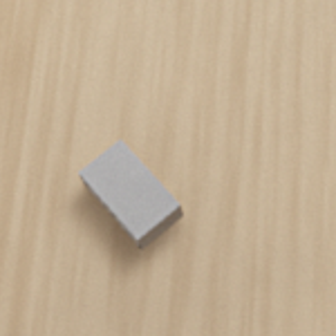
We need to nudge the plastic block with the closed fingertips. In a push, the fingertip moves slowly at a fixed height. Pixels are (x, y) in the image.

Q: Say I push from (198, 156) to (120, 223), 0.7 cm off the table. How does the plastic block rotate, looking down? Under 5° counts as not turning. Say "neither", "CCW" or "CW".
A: CW
